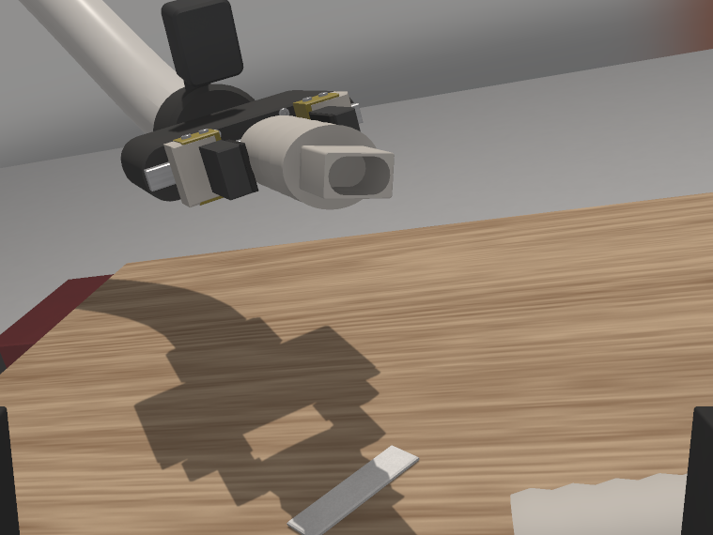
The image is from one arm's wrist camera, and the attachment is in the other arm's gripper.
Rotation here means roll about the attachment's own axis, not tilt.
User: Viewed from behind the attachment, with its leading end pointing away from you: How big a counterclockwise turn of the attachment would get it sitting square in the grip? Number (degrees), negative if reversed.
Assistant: -18
